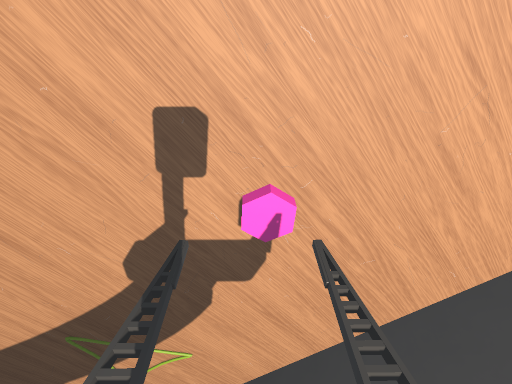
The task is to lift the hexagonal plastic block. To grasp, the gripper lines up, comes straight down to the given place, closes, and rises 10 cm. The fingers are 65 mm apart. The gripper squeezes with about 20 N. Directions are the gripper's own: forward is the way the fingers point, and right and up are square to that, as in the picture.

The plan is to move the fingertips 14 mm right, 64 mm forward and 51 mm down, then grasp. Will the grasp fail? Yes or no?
Yes

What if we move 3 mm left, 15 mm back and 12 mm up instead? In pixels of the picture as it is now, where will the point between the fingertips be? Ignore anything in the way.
(244, 245)

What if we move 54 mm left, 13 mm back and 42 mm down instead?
(154, 316)
